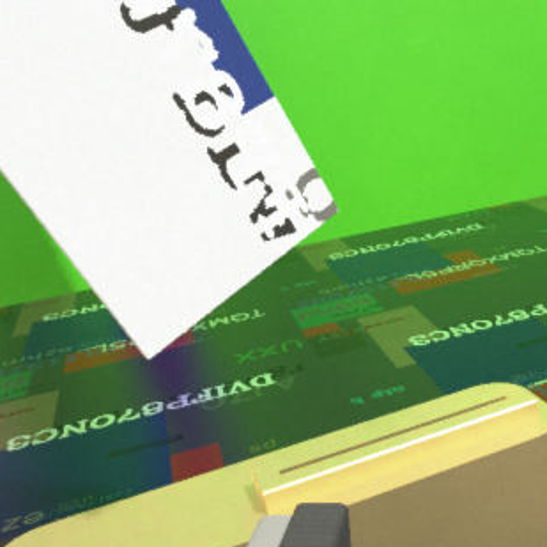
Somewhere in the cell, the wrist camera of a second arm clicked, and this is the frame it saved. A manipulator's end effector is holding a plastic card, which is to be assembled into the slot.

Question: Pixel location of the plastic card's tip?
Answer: [253, 277]
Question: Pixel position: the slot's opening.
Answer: [399, 432]
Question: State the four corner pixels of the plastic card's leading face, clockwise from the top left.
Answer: [153, 355], [332, 214], [335, 214], [155, 355]
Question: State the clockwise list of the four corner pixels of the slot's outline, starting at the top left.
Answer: [281, 470], [502, 396], [506, 399], [283, 473]
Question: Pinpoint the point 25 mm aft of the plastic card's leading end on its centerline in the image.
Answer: [174, 157]
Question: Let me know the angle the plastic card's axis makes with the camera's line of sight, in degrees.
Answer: 78
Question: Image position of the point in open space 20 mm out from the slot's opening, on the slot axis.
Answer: [384, 350]
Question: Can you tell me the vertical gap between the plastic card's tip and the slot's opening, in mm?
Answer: 40
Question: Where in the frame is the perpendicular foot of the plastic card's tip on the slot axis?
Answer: [367, 259]
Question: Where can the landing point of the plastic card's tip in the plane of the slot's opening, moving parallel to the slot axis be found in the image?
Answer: [298, 452]
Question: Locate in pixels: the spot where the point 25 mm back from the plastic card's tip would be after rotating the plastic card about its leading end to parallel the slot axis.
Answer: [218, 143]
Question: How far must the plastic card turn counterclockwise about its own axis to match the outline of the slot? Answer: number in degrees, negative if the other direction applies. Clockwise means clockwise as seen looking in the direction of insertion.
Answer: -29
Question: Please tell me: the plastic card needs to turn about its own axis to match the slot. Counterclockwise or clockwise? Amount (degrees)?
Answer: 29 degrees clockwise
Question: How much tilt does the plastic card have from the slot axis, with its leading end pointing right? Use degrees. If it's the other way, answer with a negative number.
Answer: 19
